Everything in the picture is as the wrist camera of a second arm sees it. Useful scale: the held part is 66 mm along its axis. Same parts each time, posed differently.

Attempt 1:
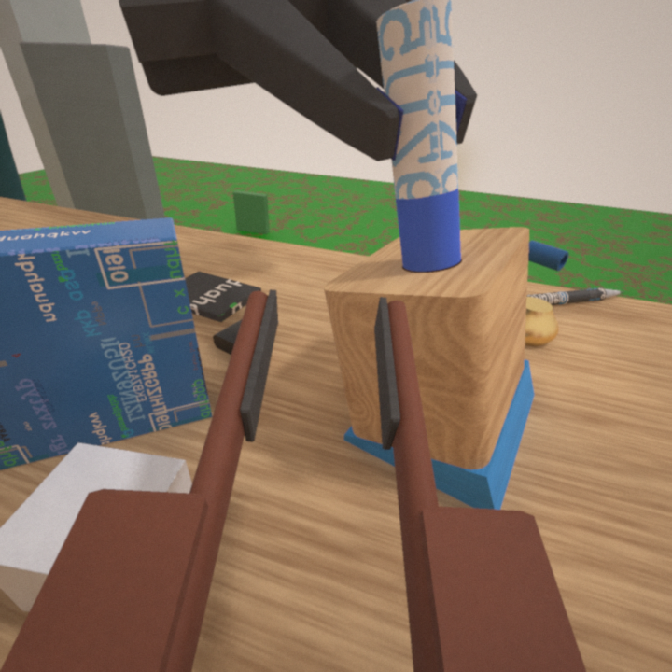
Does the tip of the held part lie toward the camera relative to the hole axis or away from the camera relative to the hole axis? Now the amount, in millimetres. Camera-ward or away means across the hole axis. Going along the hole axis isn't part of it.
0.0 mm

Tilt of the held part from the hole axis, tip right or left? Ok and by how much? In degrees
0°

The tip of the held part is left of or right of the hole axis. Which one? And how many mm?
0.0 mm

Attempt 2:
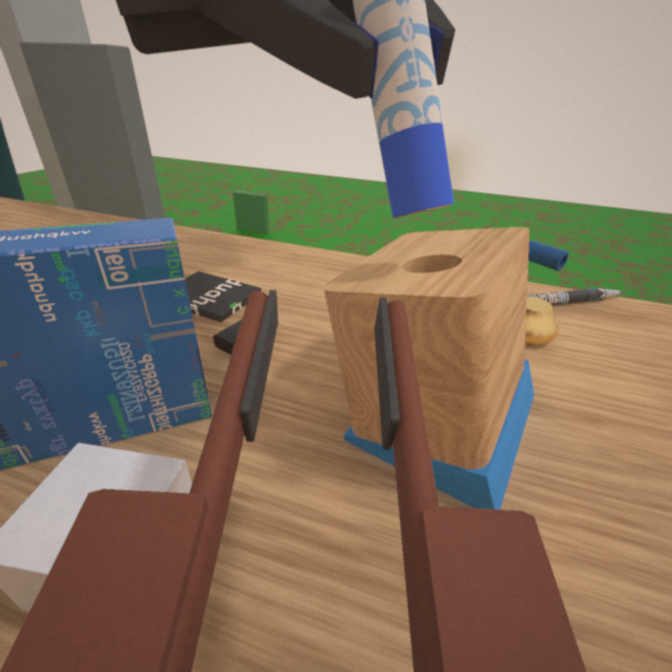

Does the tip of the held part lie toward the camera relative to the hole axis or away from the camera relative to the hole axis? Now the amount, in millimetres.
Toward, 1.6 mm

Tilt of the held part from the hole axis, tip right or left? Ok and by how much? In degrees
Right, 5°

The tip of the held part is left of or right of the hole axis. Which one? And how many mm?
Left, 1.4 mm

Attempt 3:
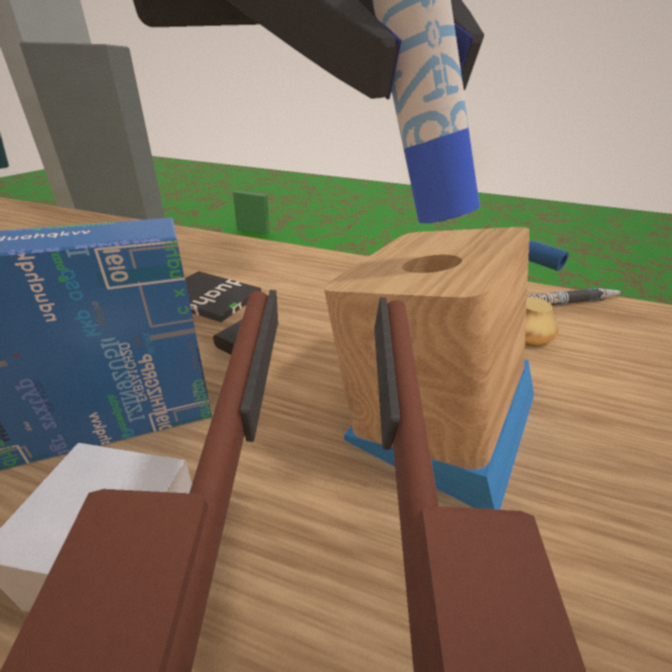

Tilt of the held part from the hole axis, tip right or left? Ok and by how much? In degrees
Right, 7°

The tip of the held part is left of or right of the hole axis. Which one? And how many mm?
Right, 6.1 mm

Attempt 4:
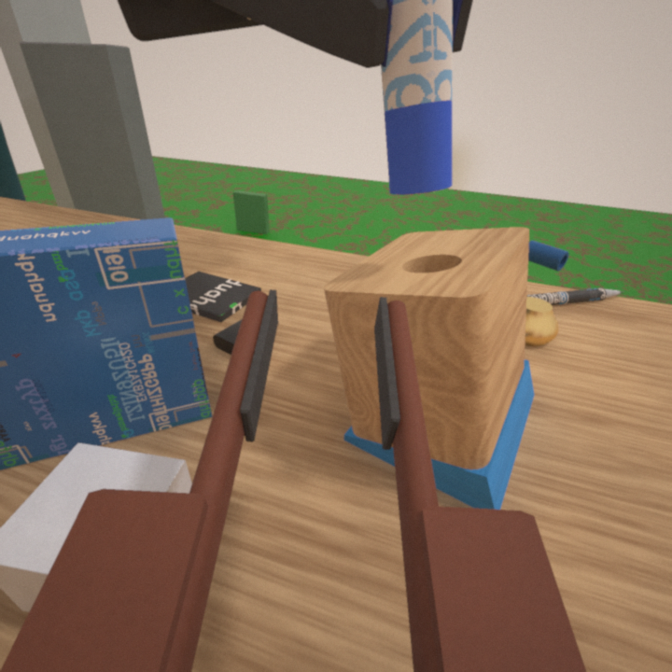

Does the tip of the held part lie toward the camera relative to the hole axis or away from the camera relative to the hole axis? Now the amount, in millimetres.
Away, 0.5 mm

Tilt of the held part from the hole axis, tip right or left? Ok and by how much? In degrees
Left, 2°

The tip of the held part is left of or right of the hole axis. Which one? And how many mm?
Left, 1.6 mm

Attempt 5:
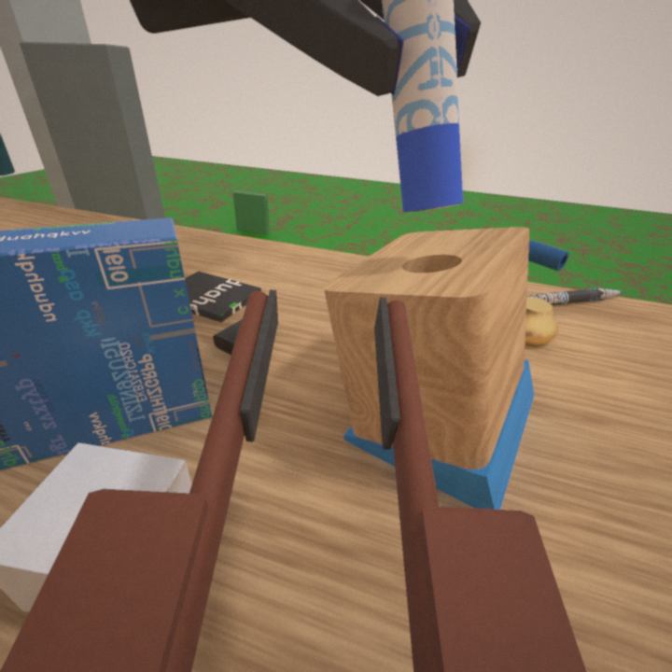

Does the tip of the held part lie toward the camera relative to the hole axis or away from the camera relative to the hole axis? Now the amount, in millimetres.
Away, 3.8 mm

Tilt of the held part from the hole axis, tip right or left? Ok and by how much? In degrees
0°

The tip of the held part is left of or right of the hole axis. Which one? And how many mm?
Right, 1.6 mm

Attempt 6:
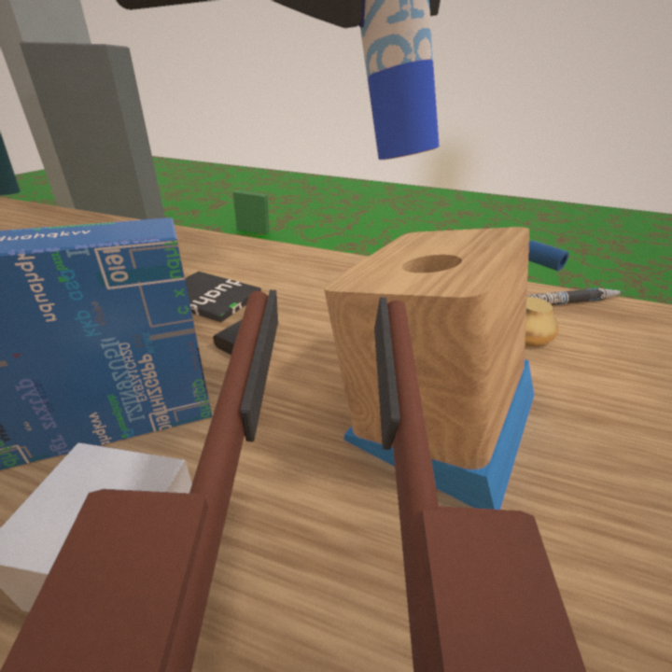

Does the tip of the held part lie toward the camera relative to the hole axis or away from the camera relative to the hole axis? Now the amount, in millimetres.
Away, 6.4 mm

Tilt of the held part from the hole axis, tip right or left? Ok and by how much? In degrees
Right, 1°

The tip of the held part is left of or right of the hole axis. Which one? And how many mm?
Left, 4.3 mm

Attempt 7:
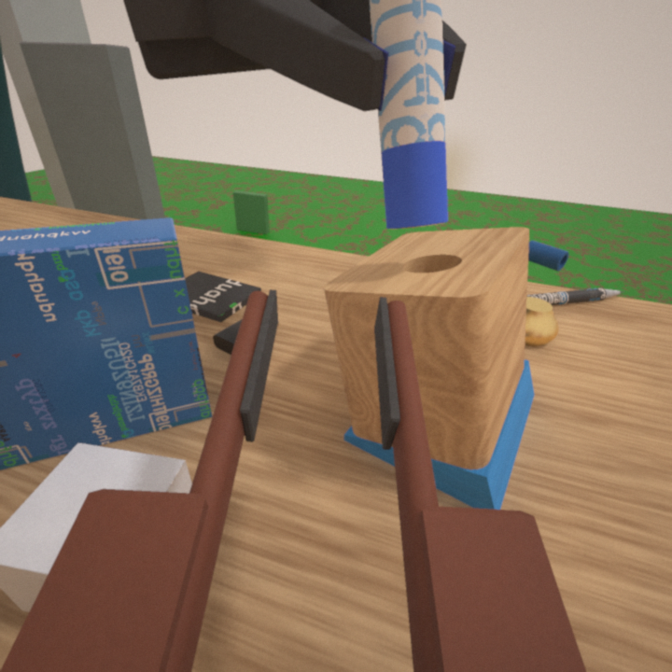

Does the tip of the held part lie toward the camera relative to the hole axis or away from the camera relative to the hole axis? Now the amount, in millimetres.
Toward, 2.4 mm

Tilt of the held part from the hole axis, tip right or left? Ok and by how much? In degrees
Left, 2°

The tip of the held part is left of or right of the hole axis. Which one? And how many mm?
Left, 3.5 mm

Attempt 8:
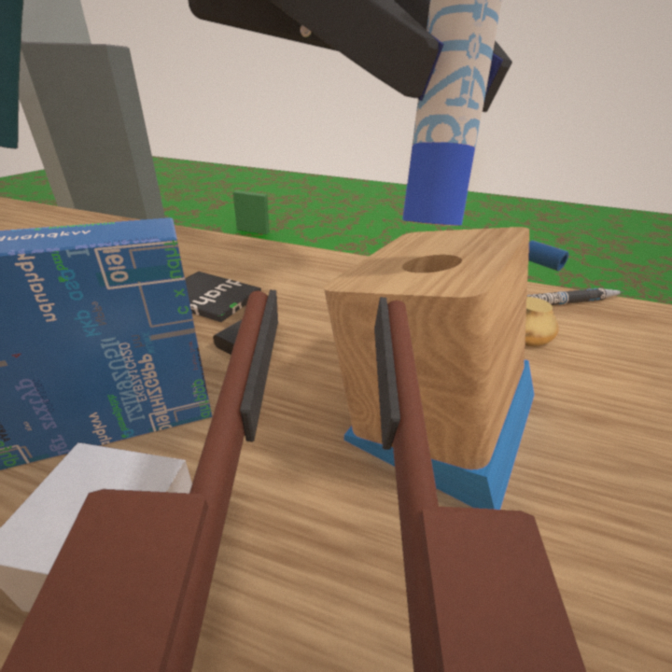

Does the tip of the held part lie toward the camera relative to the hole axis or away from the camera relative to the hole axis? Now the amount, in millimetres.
Away, 2.5 mm

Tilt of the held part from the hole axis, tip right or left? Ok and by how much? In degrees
Left, 13°

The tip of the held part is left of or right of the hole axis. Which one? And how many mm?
Right, 0.9 mm
